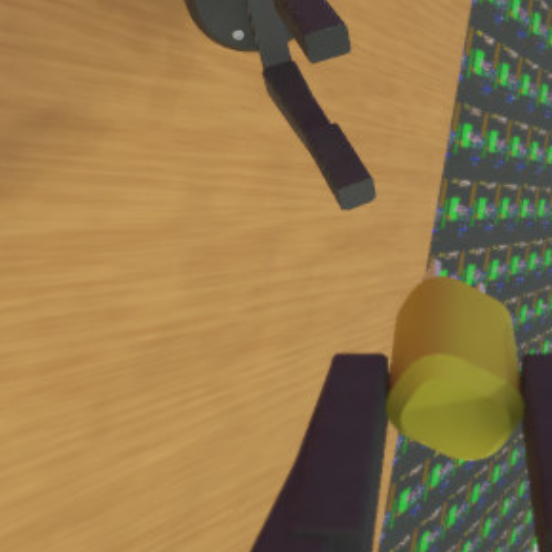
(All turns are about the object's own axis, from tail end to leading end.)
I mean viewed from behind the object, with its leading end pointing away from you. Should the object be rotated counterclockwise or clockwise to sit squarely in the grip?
counterclockwise
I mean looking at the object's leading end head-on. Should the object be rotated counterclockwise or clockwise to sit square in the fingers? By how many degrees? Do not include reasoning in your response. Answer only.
clockwise, 31 degrees
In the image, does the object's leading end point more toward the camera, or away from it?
away
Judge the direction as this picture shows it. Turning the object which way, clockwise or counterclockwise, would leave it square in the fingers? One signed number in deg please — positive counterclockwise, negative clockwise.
31
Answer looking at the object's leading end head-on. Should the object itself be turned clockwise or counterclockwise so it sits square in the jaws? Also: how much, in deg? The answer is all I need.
clockwise, 31 degrees
